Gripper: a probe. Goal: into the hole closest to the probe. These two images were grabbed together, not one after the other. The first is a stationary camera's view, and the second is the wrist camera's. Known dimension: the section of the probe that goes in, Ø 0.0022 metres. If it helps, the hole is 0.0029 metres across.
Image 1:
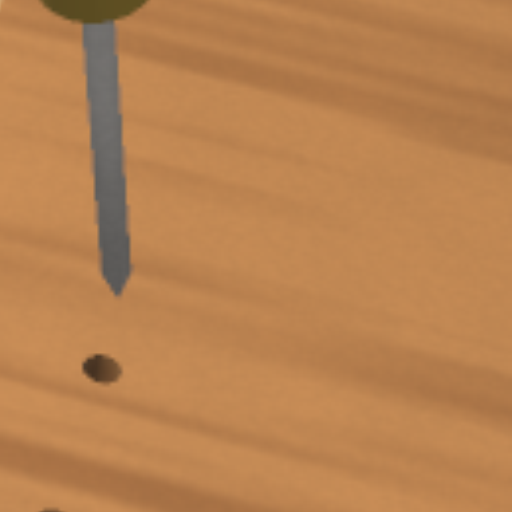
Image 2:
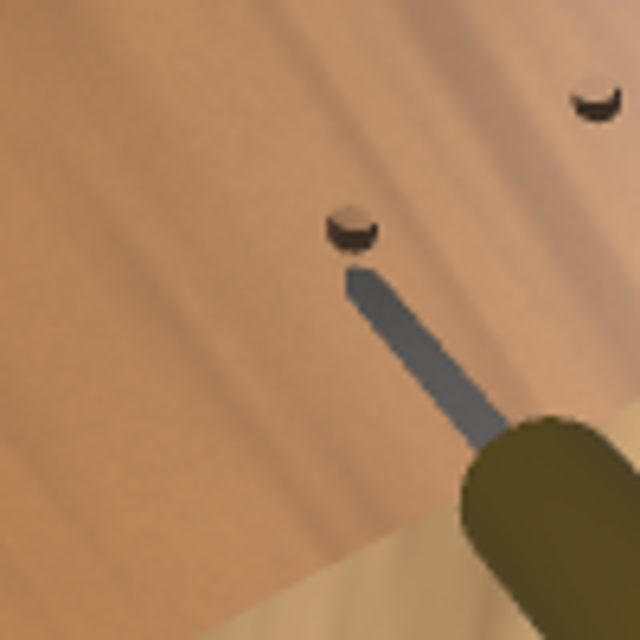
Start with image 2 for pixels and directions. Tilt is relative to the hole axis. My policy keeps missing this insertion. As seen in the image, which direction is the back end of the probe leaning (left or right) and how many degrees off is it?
Right, 16 degrees
